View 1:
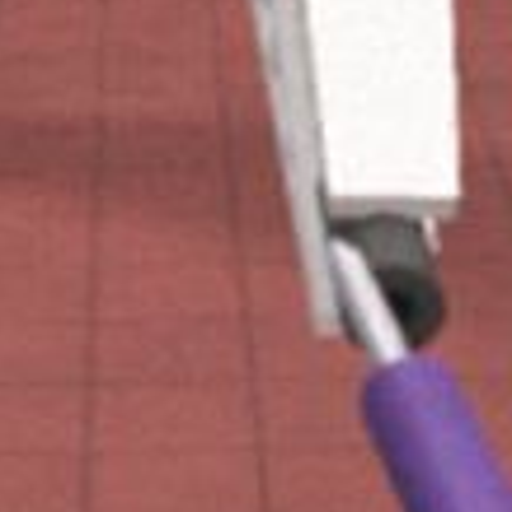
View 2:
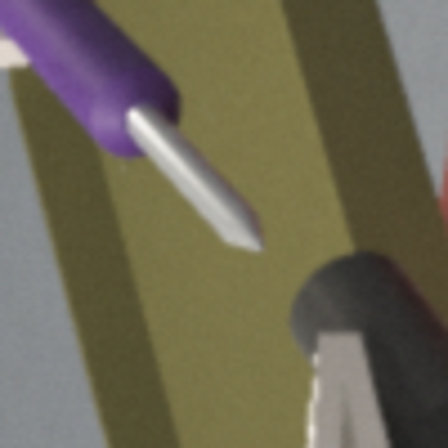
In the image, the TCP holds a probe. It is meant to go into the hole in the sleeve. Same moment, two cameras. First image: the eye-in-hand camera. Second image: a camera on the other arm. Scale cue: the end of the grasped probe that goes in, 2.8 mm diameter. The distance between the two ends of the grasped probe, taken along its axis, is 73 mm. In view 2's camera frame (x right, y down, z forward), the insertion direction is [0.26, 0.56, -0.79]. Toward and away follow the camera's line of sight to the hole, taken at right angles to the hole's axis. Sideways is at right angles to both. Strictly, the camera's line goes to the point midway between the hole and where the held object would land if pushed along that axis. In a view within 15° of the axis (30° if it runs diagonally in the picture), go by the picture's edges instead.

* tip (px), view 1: (333, 242)
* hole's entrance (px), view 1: (393, 313)
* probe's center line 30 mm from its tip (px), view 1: (420, 425)
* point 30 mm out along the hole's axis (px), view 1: (435, 506)
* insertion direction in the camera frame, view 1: [0.02, -0.57, 0.82]
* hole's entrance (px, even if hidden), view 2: (348, 304)
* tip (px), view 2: (262, 249)
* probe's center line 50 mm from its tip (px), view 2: (45, 14)
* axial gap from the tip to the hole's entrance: 0.2 mm
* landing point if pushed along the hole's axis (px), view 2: (263, 250)
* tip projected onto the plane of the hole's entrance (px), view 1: (333, 241)
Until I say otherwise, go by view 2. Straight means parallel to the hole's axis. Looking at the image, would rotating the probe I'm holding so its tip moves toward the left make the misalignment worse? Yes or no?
No
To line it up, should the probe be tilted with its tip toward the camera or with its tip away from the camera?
Tilt it 6° with its tip away from the camera.
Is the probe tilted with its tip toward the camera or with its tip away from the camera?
It's tilted 6° with its tip toward the camera.
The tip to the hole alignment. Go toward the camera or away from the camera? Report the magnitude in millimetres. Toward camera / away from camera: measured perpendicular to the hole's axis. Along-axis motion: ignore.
away, 8.0 mm
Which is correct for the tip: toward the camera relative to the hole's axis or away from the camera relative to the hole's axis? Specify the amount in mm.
toward, 8.0 mm
